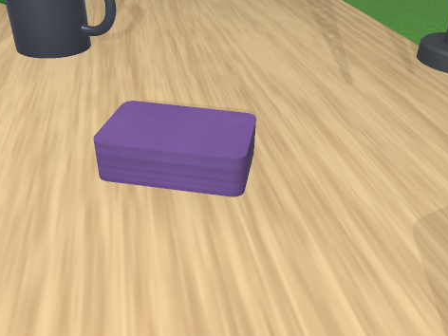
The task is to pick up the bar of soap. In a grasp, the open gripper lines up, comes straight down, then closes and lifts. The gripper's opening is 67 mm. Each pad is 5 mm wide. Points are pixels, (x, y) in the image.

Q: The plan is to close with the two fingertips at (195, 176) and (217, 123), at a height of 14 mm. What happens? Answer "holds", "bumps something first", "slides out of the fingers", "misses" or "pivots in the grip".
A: holds
